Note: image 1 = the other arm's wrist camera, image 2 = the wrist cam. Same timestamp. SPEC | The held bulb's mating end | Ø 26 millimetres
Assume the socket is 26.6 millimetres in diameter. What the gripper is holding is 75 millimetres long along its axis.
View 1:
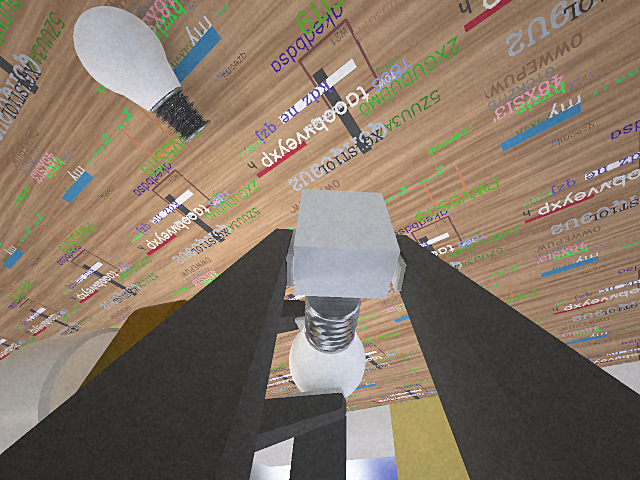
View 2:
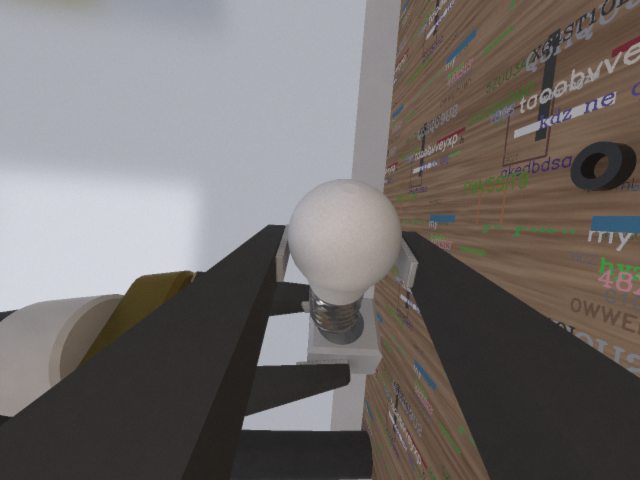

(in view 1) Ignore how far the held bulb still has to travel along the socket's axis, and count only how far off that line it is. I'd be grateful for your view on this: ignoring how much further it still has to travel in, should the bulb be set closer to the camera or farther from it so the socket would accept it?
farther

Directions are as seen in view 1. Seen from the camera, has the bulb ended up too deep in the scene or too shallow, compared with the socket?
Too shallow

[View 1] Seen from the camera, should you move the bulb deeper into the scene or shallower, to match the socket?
Deeper
